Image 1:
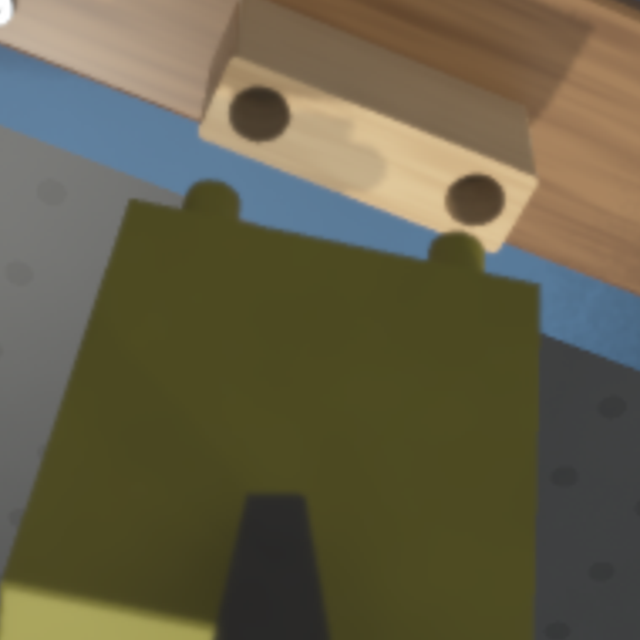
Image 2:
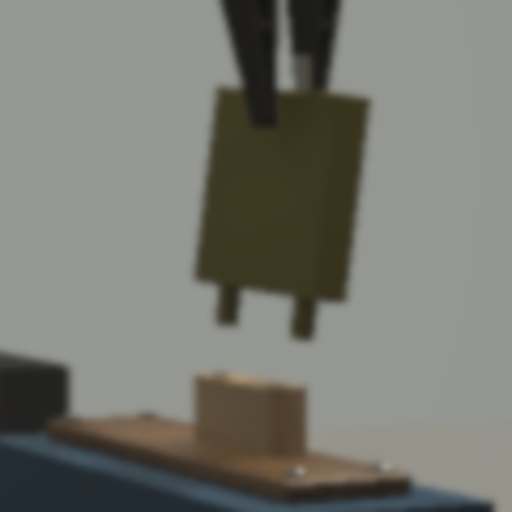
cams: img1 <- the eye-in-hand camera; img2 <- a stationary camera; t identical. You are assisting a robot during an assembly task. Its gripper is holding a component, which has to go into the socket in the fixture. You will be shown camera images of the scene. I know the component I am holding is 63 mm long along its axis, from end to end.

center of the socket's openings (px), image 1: (368, 158)
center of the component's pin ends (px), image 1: (335, 225)
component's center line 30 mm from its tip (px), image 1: (302, 412)
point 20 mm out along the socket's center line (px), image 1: (368, 251)
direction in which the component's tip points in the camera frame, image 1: [0.13, -0.65, 0.75]
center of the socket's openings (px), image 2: (248, 380)
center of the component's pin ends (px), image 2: (262, 332)
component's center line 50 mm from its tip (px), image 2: (286, 140)
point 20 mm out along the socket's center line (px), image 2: (248, 303)
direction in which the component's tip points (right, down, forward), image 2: [-0.12, 0.99, 0.00]
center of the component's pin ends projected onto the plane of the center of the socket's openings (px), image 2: (262, 380)
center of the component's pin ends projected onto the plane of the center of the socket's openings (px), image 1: (337, 168)

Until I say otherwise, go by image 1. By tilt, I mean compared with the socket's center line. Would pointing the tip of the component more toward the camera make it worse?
Yes

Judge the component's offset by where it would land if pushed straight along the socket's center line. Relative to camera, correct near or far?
Near

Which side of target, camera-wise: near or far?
Far.

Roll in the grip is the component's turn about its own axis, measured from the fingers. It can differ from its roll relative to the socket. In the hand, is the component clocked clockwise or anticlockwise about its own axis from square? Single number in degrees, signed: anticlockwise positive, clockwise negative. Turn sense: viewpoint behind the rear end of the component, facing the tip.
-9

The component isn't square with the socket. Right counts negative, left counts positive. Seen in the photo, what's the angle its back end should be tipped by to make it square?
-5°

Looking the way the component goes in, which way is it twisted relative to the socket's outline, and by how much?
Counterclockwise, 13°

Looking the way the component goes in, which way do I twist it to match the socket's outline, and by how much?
Clockwise, 13°

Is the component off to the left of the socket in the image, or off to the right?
It's off to the left.

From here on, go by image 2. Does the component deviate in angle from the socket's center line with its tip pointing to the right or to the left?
left

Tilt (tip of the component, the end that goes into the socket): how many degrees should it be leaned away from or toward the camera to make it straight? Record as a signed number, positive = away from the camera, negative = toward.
2°

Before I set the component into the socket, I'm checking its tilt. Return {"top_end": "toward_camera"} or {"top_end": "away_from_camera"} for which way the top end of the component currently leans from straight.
{"top_end": "away_from_camera"}
